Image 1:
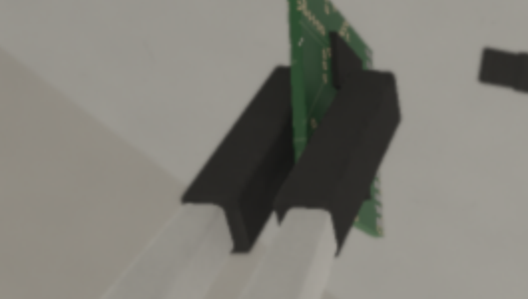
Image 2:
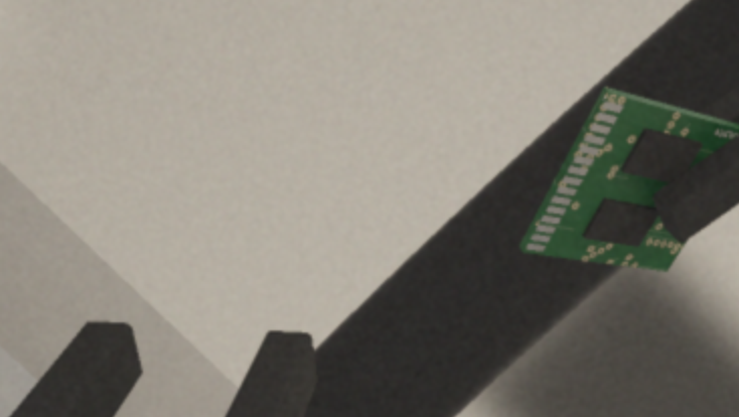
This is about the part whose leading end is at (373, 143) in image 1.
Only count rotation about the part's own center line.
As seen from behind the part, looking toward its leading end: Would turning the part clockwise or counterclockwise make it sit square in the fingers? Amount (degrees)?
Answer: 9 degrees clockwise
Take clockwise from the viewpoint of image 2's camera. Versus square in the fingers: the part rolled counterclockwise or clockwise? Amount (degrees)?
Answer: 9 degrees clockwise
